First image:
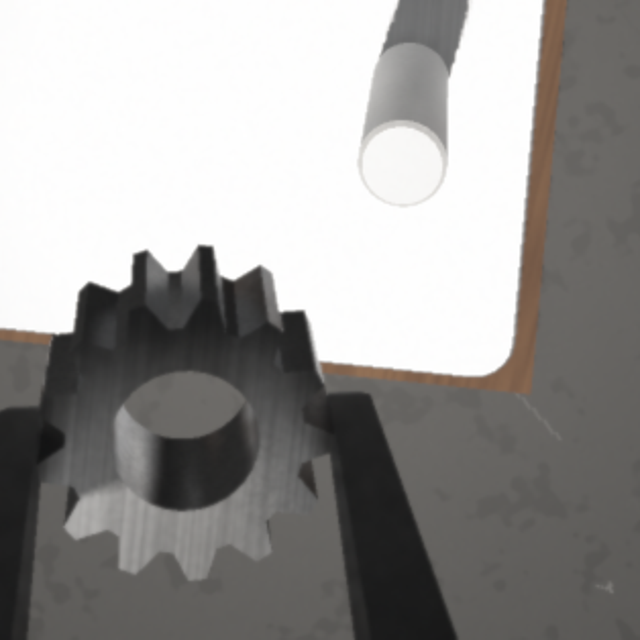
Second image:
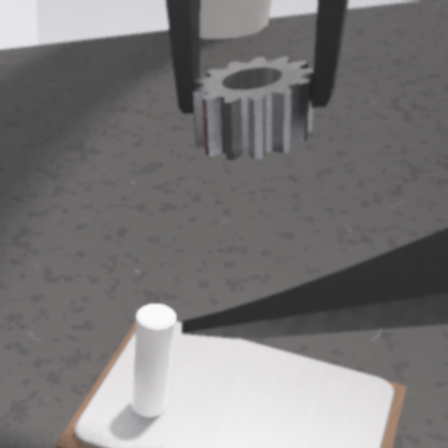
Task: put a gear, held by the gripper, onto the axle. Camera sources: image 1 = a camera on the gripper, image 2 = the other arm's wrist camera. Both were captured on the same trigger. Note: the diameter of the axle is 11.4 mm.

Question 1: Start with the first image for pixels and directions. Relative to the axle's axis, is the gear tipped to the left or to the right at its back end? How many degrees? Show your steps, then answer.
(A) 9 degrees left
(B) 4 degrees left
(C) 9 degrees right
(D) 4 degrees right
Leading end at (183, 374)
10 mm back along its center line: (185, 425)
If it were straight, that would be at (165, 425)
The difference has a component of 18.7 px to the right
At about 11.49 px/mm, that's 18.7 / 11.49 = 1.6 mm
Its back end leans asin(1.6 / 10) = 9° that way, so its leading end points to the left
=> C
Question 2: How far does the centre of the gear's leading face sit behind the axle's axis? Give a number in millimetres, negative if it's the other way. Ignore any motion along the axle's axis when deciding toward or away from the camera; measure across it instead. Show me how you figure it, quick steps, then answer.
The first image: leading end at (183, 374), axle at (402, 165)
The second image: leading end at (252, 135), axle at (156, 314)
Let g be the gap along the axis, d the offset away from the first image's camera, and s the offset to the right in the first image
s ≈ -17.8 mm
In the first image it looks 21.1 mm out along the axis: 0.32 g + 0.94 d + 0.12 s = 21.1
In the second image it looks 42.8 mm out along the axis: 0.78 g + 0.57 d + 0.28 s = 42.8
Solving: g = 57.5 mm, d = 5.1 mm
=> +5.1
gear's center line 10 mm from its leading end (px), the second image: (251, 91)
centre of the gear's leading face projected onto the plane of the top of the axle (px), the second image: (219, 326)
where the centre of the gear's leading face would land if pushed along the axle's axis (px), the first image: (256, 169)
